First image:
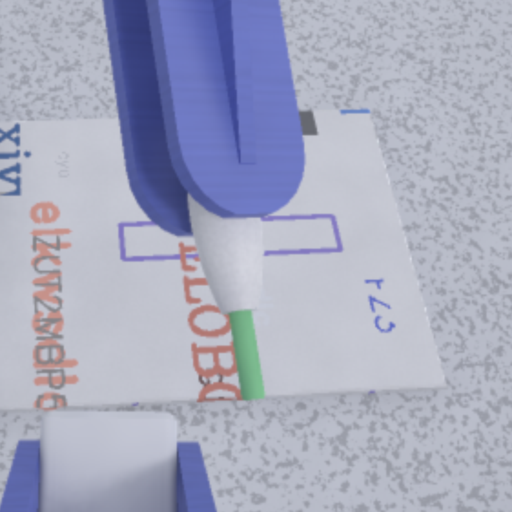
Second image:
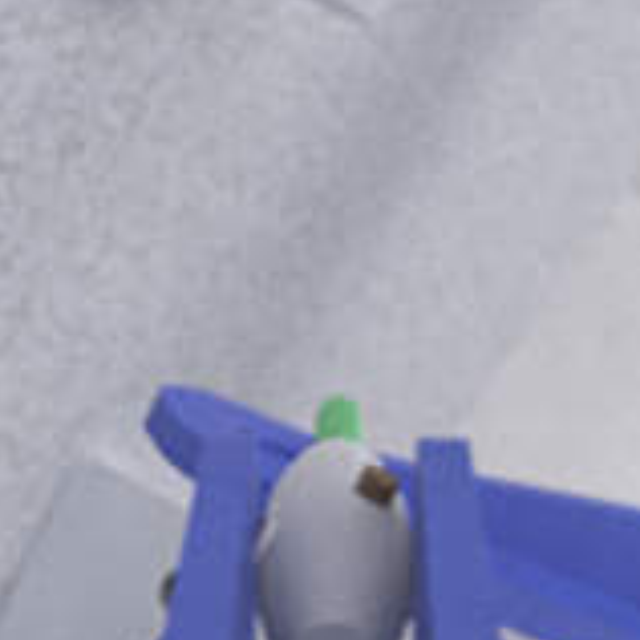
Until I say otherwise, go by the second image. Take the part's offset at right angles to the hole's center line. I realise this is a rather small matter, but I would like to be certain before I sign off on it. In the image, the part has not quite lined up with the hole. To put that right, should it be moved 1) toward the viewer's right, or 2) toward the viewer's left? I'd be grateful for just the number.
2
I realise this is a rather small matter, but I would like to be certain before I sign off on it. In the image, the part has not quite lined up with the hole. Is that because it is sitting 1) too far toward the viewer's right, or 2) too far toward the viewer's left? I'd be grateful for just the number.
1
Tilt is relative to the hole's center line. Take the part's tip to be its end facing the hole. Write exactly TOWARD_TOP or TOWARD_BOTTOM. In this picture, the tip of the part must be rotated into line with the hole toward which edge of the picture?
TOWARD_BOTTOM
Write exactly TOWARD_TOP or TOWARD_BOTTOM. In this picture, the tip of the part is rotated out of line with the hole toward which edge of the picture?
TOWARD_TOP
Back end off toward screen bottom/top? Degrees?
Toward screen bottom, 9°
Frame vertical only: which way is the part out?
Toward the top
